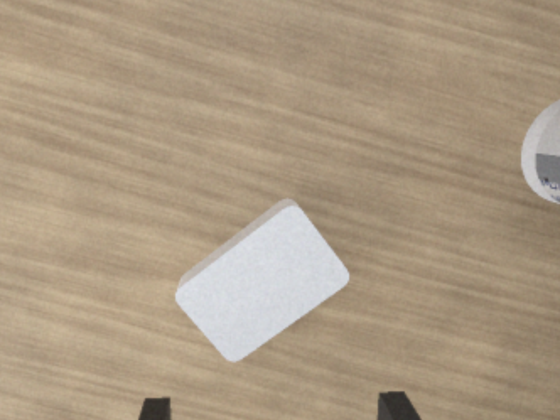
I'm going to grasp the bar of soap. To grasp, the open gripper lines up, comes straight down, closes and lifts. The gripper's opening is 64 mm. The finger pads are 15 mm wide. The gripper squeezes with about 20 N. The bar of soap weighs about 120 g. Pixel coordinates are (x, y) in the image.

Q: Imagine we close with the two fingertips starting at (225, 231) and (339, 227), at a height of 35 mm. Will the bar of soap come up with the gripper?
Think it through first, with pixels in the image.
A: Way in: clear.
Between the pads: nothing. They close 8 mm short of it.
Answer: No
